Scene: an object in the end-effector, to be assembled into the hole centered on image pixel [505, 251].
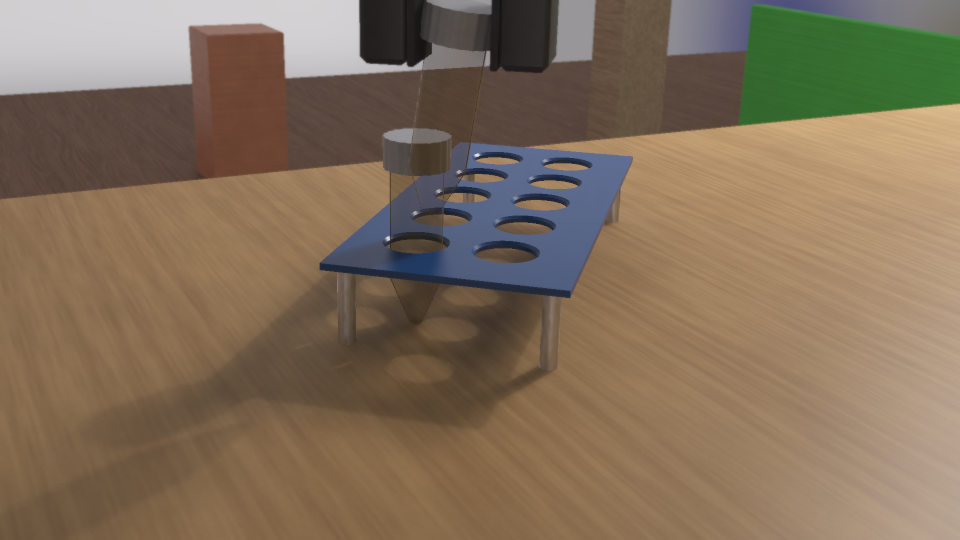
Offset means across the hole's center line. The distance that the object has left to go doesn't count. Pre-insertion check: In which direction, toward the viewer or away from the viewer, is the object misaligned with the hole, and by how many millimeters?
Toward the viewer, 13 mm
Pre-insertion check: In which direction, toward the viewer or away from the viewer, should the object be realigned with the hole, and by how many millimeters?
Away from the viewer, 13 mm
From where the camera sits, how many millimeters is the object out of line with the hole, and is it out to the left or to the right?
21 mm, to the left
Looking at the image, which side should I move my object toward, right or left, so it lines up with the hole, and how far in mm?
Right, 21 mm
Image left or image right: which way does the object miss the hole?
Image left
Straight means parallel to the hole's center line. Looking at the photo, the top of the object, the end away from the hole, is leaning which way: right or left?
right
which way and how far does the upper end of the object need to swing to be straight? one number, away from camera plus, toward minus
+3°
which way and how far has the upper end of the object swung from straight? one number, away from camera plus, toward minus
-3°
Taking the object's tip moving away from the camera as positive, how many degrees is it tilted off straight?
3°
